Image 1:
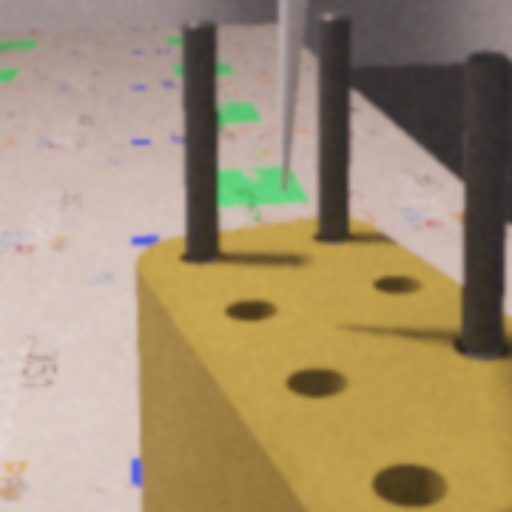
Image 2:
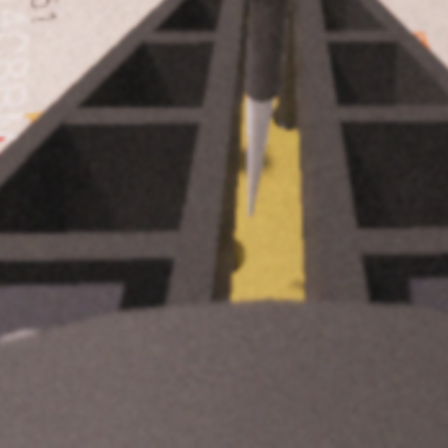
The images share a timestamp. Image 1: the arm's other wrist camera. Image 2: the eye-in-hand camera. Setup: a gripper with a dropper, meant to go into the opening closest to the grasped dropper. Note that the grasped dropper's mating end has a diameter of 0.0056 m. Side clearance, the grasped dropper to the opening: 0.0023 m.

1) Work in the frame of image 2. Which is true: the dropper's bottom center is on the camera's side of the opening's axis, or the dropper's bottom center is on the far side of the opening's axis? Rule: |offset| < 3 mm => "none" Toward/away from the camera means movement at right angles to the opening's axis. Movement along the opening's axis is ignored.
camera's side

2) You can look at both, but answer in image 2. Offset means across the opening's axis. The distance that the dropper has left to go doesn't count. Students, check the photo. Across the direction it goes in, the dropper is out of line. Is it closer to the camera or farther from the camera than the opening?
Closer

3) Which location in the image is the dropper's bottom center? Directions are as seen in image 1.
(284, 191)

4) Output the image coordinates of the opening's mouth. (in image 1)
(251, 310)

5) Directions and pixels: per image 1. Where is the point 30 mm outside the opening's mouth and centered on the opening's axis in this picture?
(249, 155)

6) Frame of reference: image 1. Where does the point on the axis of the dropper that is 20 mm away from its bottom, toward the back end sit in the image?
(289, 82)

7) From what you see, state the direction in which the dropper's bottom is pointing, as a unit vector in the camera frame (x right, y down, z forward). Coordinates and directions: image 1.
[-0.05, 0.99, 0.13]

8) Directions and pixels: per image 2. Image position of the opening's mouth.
(225, 256)

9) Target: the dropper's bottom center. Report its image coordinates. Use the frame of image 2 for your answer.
(250, 214)

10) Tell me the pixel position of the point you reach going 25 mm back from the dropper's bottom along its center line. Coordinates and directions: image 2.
(256, 145)

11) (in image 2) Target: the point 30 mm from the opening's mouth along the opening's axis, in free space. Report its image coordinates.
(222, 182)

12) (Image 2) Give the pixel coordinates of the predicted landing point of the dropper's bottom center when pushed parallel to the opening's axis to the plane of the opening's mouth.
(251, 274)

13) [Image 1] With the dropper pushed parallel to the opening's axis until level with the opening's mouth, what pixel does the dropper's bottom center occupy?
(284, 320)
